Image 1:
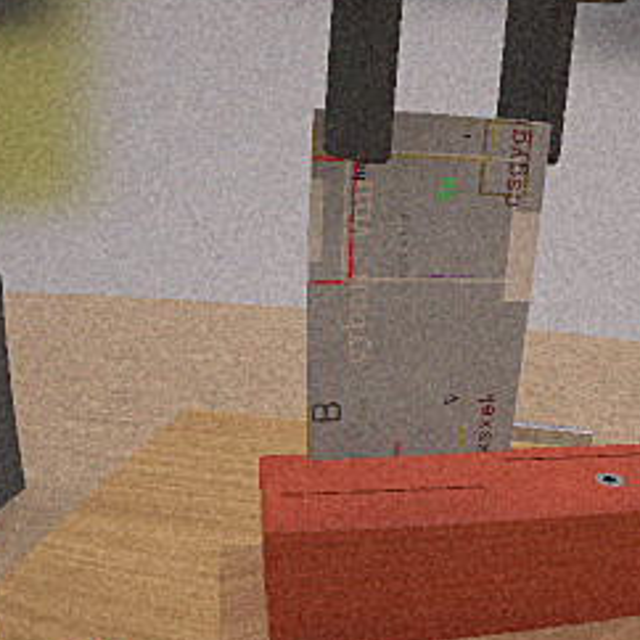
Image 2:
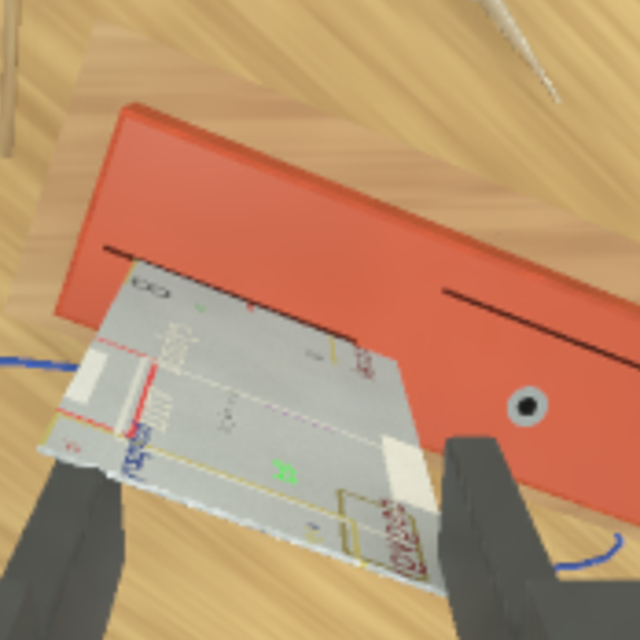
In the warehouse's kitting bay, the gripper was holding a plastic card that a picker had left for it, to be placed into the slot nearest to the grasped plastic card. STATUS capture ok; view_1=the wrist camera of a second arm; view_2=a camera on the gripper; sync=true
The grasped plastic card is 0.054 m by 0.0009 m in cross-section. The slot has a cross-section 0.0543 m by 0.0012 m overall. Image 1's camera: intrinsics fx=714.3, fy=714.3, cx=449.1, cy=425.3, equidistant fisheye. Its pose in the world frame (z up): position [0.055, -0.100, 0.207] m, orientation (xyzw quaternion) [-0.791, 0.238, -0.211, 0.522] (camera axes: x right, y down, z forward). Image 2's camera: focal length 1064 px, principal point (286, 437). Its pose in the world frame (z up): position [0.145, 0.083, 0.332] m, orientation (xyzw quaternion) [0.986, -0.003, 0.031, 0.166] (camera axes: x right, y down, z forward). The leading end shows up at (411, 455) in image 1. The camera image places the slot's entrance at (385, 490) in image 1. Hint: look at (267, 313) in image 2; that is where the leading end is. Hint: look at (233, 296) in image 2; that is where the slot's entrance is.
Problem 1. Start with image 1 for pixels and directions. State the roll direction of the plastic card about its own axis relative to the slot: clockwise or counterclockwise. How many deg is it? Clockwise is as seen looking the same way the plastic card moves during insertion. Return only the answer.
clockwise, 0.4°
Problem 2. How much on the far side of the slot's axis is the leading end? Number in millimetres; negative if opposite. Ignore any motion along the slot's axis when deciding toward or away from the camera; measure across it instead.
2
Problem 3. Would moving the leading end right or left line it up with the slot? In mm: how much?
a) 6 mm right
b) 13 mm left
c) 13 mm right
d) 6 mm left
d
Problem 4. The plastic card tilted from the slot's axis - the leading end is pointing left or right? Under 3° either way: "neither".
neither
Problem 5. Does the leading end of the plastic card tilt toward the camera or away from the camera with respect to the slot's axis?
away
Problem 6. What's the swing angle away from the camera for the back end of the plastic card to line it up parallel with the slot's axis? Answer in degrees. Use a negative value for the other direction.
5.8
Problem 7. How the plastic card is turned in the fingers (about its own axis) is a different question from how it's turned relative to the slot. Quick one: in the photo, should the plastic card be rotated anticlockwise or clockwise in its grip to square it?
It should be rotated anticlockwise in its grip.
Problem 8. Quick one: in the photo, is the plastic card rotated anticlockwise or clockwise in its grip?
It's rotated clockwise in its grip.
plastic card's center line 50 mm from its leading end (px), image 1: (424, 268)
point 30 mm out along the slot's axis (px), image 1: (391, 382)
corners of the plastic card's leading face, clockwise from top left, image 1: (312, 459), (503, 449), (504, 451), (312, 461)
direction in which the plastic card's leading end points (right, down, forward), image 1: [-0.08, 0.89, 0.46]
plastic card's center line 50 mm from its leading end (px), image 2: (262, 411)
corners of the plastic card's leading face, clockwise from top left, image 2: (142, 261), (389, 358), (388, 362), (141, 266)
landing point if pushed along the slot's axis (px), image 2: (265, 302)
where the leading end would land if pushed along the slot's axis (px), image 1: (408, 488)
